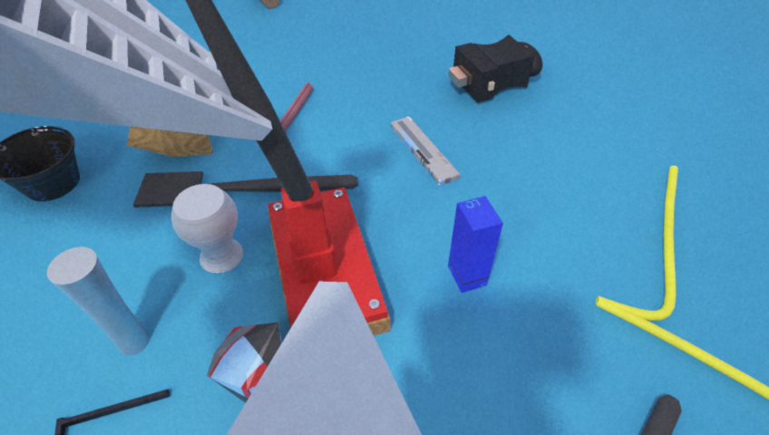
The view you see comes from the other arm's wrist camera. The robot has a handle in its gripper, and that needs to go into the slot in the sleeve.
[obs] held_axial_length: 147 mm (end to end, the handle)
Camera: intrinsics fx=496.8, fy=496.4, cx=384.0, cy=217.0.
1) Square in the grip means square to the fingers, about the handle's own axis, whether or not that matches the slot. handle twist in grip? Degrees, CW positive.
+8°
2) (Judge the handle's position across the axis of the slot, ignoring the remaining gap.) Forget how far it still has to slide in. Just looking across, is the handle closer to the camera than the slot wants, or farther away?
closer
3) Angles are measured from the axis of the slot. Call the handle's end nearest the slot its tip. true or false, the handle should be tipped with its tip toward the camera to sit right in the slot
true
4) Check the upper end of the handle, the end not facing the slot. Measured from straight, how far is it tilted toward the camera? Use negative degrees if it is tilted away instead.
8°
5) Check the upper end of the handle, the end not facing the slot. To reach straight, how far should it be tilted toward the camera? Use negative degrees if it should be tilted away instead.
-8°
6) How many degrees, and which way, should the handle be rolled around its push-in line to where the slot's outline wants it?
8° counterclockwise.
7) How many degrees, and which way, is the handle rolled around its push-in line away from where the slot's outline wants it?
8° clockwise.
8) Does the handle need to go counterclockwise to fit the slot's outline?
Yes
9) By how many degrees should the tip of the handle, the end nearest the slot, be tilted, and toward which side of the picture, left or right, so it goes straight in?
11° to the left
